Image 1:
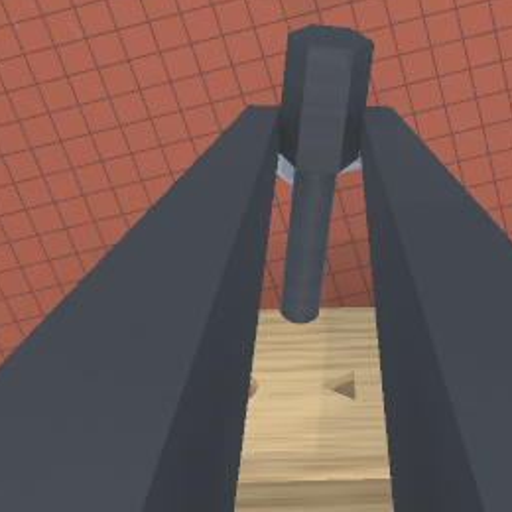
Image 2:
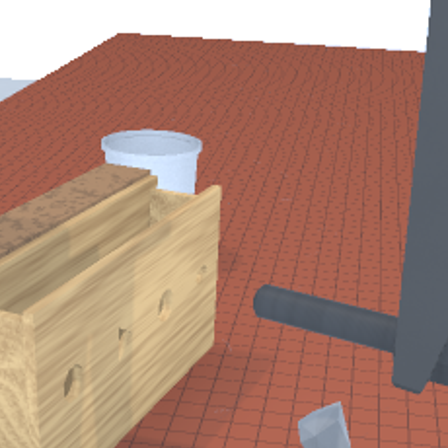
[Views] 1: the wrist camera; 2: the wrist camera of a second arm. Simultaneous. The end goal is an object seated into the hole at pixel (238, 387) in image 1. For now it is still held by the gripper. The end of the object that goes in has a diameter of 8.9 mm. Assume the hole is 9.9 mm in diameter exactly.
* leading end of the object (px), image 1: (298, 314)
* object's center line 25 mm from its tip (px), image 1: (310, 217)
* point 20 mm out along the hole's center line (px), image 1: (233, 323)
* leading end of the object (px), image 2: (258, 299)
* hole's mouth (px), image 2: (165, 305)
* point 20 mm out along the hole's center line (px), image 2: (228, 318)
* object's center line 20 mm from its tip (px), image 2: (329, 317)
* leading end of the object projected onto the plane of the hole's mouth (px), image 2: (139, 275)
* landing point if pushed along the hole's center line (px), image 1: (305, 435)
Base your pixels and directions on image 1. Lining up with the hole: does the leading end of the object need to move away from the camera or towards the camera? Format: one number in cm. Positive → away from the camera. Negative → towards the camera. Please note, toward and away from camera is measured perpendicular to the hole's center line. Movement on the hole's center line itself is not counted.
1.8
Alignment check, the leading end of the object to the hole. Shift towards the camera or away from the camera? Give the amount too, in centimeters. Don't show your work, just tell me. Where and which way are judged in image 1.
1.8 cm away
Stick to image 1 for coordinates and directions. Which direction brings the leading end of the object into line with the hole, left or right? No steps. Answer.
left
